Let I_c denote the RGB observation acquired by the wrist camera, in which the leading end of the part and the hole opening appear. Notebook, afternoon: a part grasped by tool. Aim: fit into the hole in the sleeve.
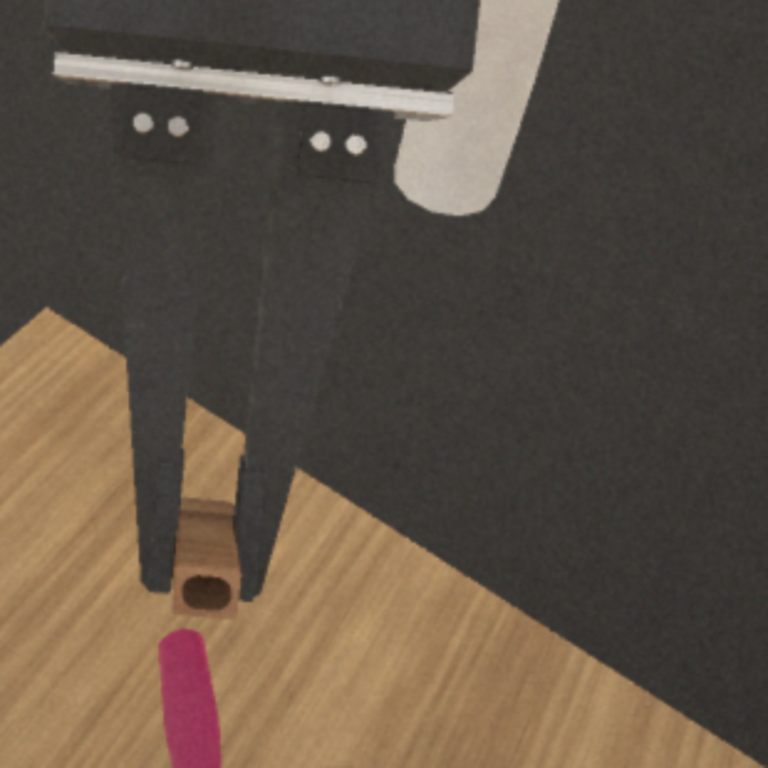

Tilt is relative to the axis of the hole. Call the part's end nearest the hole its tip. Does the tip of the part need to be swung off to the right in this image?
Yes.

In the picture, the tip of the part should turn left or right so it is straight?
right

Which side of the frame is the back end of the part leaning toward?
Right

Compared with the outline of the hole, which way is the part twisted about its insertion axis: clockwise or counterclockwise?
It's twisted counterclockwise.

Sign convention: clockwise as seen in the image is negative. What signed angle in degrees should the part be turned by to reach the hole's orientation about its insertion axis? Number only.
-18

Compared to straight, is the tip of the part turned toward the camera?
Yes

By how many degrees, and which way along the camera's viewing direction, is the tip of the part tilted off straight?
2° toward the camera

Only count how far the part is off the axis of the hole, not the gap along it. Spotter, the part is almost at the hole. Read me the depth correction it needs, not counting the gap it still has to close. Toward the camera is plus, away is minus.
+8 mm

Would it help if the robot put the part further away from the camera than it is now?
No

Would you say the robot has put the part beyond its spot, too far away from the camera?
Yes

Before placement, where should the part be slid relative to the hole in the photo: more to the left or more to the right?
It should be slid more to the right.

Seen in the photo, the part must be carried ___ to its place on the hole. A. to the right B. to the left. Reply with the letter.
A

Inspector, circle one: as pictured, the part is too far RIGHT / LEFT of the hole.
Left
